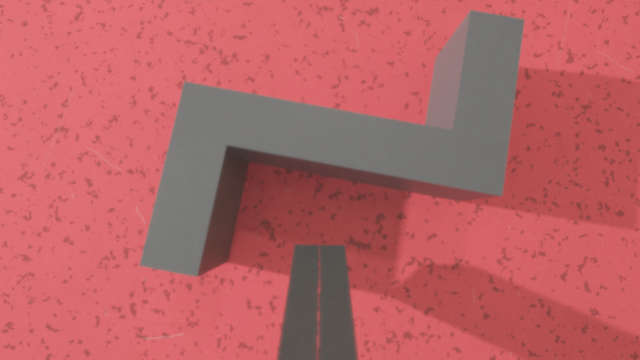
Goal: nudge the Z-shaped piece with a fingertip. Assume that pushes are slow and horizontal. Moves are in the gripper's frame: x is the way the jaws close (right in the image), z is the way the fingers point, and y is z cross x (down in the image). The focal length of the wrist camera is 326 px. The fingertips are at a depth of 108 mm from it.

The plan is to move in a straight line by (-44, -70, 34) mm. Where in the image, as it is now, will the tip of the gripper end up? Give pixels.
(200, 40)

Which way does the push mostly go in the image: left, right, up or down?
up

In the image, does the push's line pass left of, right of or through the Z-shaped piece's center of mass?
Left of it

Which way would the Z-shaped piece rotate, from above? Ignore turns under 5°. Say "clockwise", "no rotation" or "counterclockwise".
clockwise

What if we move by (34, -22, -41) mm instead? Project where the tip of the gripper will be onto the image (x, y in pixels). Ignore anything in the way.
(498, 292)
